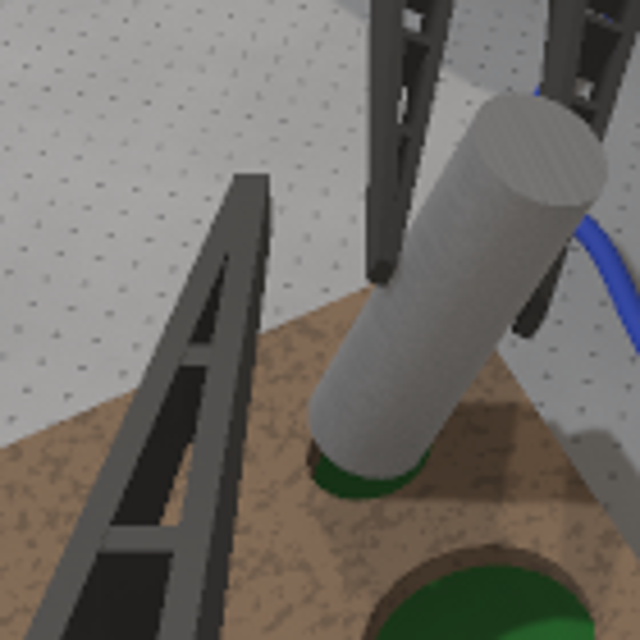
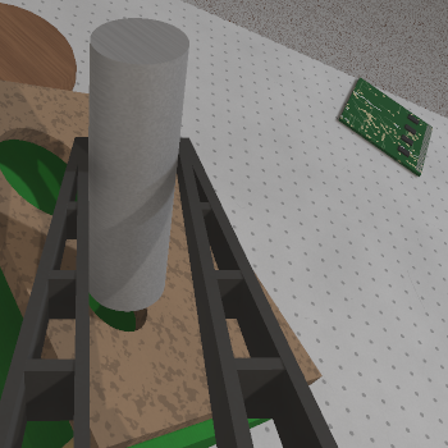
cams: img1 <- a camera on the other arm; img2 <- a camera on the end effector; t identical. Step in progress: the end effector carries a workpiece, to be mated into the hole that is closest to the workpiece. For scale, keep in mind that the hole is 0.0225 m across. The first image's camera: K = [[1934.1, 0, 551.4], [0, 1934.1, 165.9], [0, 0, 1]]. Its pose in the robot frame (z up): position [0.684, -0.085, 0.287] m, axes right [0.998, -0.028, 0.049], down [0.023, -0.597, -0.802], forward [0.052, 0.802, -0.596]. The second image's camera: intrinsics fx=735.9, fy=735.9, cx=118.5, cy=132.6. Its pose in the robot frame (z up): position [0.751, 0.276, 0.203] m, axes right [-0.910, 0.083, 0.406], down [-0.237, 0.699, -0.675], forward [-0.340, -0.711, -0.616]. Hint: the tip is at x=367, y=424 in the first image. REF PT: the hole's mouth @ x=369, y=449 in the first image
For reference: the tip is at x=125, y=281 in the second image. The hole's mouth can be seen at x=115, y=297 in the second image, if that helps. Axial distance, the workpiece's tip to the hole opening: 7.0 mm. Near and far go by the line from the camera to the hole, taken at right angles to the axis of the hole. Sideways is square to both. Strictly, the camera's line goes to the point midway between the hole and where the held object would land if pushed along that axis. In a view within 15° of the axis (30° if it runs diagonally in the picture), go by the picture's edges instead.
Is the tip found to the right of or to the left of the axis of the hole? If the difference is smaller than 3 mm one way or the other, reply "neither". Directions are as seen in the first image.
neither
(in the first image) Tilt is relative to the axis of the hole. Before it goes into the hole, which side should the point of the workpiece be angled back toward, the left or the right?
It should be angled back toward the right.
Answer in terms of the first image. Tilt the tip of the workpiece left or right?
Right
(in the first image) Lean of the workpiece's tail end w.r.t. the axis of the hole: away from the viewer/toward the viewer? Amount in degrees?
Toward, 15 deg
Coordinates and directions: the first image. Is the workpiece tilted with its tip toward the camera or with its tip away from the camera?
It's tilted 15° with its tip away from the camera.
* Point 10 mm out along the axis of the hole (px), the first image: x=357, y=413
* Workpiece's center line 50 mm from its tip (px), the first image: x=476, y=251
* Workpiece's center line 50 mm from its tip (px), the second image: x=134, y=134
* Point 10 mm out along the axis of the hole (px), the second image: x=135, y=276
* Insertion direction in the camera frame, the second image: [-0.56, 0.67, 0.48]
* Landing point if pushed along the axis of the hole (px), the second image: x=111, y=295
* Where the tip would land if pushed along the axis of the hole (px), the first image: x=375, y=449
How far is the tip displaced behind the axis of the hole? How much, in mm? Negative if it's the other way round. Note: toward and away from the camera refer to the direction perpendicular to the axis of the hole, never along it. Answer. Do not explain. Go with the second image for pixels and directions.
-0.6
